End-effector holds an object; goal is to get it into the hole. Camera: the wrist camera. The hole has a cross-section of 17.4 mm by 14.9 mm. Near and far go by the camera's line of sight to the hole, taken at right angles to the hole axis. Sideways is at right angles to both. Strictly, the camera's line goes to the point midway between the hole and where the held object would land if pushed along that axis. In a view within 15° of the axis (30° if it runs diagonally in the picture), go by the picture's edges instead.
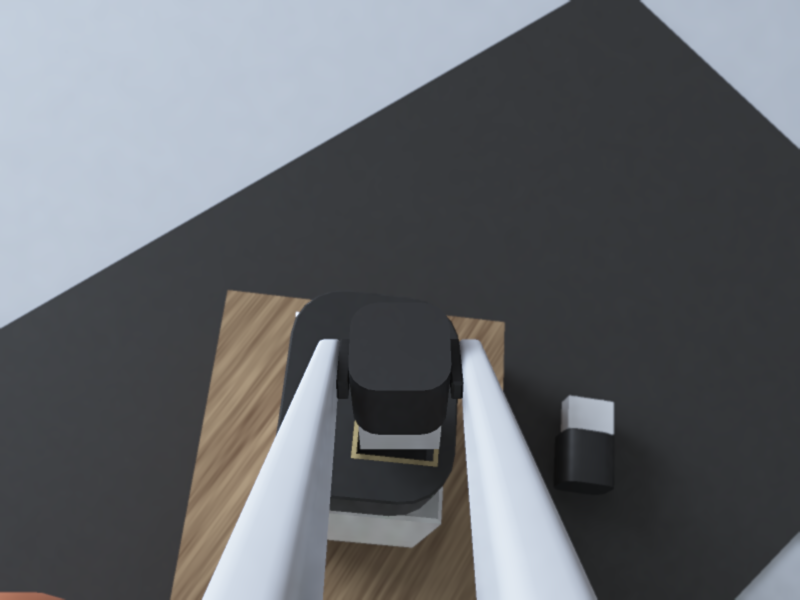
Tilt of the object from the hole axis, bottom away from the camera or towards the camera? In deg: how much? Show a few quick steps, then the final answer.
Bottom at (399, 419)
30 mm back along its center line: (399, 349)
If it were straight, that would be at (418, 377)
The difference has a component of 19.6 px away from the camera
At about 5.03 px/mm, that's 19.6 / 5.03 = 3.9 mm
Its back end leans asin(3.9 / 30) = 7° that way, so its bottom points towards the camera
Answer: towards, 7°
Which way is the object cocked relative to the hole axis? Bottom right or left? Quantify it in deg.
right, 10°
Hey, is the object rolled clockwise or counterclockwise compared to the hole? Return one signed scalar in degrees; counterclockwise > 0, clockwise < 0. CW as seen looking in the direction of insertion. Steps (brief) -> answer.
Across its bottom, its midline runs from (361, 419) to (438, 419)
Matched to the hole, that would run from (361, 416) to (438, 421)
So it's rolled about 4° counterclockwise
Answer: +4
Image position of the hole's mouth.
(397, 425)
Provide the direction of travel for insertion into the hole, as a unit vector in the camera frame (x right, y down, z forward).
[-0.12, 0.40, 0.91]
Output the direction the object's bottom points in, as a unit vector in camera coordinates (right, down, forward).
[0.00, 0.57, 0.82]
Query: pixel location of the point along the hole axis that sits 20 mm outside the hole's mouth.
(408, 400)
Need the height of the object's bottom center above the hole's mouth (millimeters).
5.9 mm
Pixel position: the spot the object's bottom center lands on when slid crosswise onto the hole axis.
(400, 418)
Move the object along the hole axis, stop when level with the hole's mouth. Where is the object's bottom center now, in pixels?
(396, 425)
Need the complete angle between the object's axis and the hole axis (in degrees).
13°
